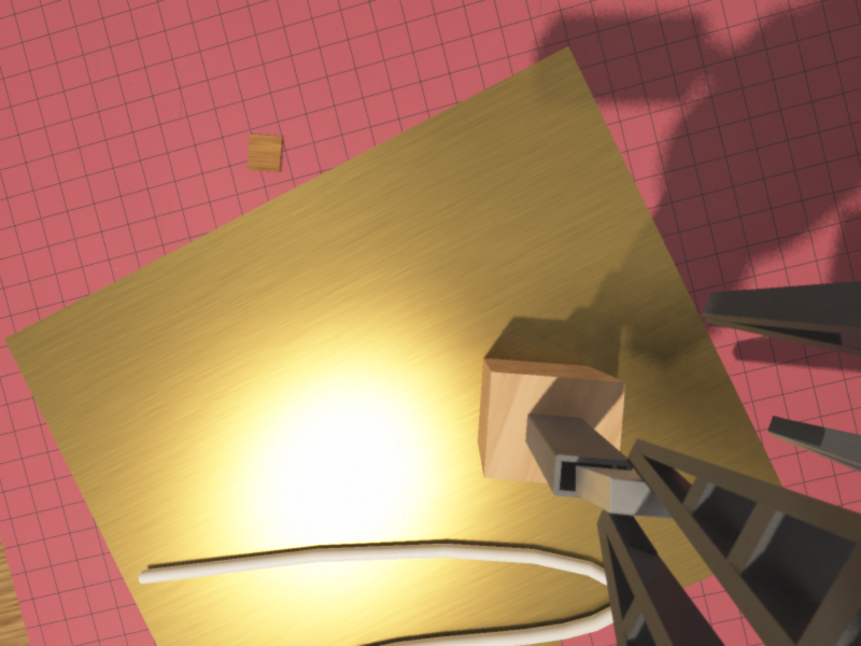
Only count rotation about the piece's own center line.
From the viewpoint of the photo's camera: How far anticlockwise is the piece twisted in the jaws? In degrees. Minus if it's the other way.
18
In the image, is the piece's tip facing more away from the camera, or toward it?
away
